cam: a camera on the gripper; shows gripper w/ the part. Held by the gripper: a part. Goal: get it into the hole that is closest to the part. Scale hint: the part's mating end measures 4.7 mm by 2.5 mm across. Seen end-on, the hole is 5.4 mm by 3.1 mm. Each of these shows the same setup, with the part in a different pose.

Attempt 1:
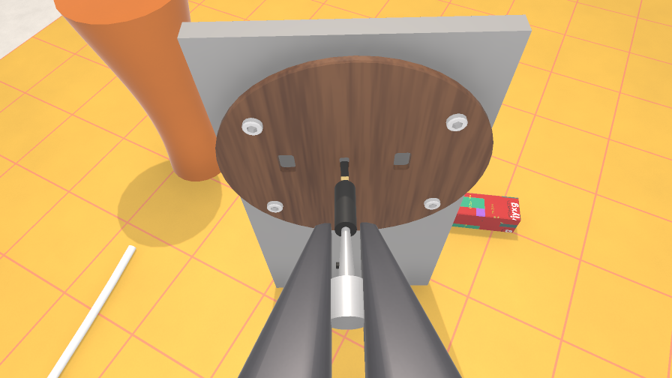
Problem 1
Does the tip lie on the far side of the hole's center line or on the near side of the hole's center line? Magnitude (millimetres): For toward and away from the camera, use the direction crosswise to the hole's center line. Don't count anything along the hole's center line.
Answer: 0.0 mm
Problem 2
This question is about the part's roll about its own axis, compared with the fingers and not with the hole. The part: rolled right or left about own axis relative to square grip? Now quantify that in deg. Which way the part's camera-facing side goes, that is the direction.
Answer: 0°
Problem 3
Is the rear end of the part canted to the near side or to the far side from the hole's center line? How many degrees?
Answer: 0°
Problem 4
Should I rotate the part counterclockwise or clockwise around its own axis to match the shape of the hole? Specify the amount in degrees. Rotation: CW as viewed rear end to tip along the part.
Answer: 0°
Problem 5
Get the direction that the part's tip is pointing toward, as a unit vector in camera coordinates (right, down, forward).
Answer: [-0.01, -0.83, 0.55]

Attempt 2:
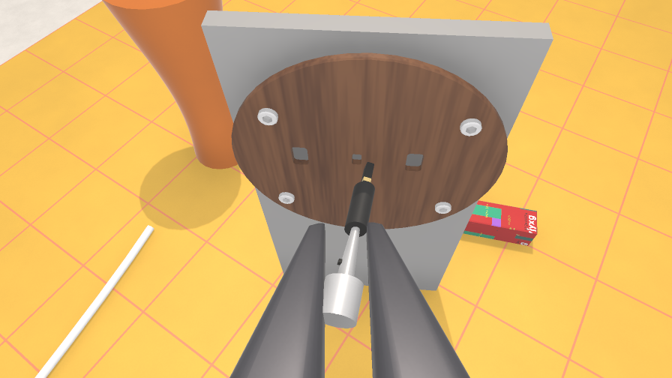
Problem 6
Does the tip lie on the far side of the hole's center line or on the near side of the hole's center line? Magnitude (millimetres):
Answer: Near side, 0.3 mm
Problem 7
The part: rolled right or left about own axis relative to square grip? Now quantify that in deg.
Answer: Right, 13°
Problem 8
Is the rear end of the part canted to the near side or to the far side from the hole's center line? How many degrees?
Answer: 0°
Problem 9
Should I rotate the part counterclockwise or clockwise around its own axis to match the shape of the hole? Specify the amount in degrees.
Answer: Counterclockwise, 13°
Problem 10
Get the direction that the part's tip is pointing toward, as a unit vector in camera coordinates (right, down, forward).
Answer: [0.20, -0.82, 0.54]

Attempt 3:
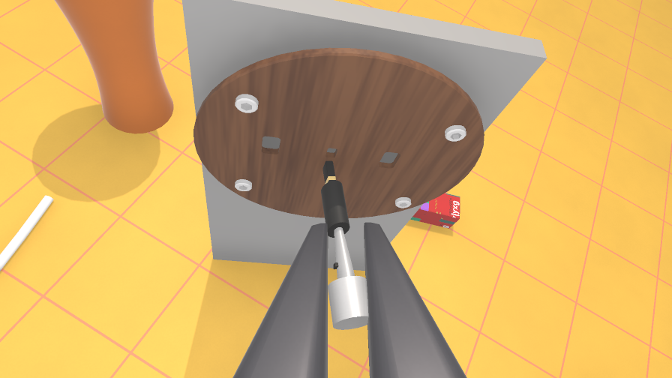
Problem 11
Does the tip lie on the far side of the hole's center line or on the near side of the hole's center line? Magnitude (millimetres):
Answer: Far side, 5.8 mm
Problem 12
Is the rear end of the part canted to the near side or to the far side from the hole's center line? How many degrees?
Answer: Near side, 3°
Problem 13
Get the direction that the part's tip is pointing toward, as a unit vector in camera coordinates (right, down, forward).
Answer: [-0.15, -0.84, 0.52]

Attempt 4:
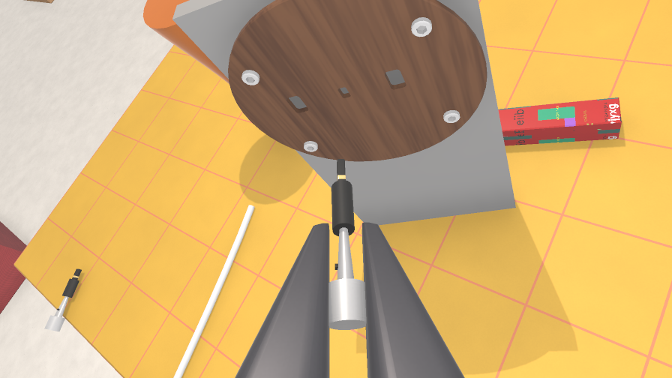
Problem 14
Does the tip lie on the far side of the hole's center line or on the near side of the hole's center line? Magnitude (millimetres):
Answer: 0.0 mm
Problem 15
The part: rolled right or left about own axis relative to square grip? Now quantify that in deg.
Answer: Right, 3°
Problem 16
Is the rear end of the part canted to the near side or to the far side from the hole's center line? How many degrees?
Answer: Near side, 2°
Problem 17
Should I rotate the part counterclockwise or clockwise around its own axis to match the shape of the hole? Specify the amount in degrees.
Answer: Counterclockwise, 26°
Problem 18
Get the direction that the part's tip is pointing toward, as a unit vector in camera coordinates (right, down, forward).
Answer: [-0.04, -0.87, 0.50]
